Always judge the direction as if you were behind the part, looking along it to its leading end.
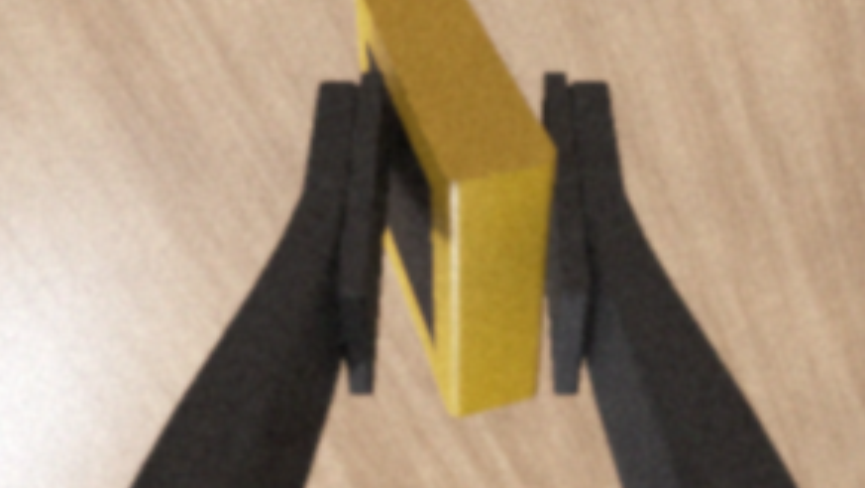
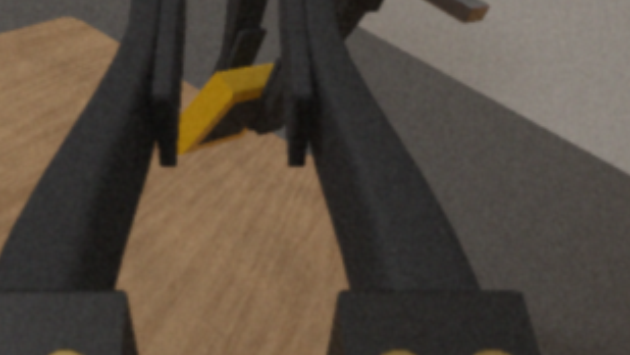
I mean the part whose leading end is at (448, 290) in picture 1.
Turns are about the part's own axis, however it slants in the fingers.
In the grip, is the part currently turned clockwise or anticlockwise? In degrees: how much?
18 degrees anticlockwise
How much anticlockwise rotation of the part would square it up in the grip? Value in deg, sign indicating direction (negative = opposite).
-18
